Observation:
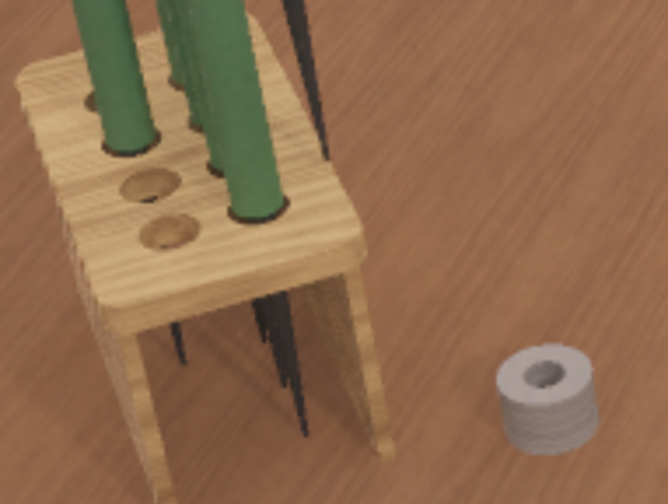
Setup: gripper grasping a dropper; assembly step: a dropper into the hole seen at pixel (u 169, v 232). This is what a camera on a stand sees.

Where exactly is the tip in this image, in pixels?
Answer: [327, 160]

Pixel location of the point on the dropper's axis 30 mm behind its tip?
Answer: [296, 16]

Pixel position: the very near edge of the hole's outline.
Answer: [172, 249]

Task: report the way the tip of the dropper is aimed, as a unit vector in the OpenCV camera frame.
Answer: [0.10, 0.86, 0.51]

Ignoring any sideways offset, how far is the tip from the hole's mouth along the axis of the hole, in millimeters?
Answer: 2.6 mm

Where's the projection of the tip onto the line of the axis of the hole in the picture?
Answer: [167, 220]

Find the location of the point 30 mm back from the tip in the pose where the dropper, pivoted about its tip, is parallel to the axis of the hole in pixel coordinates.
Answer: [300, 21]

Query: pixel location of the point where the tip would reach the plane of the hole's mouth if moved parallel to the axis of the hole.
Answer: [329, 172]

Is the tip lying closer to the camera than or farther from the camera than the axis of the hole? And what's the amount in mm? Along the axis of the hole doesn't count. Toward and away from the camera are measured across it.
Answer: farther, 8.7 mm

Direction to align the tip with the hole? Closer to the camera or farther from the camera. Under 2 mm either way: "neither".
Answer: closer
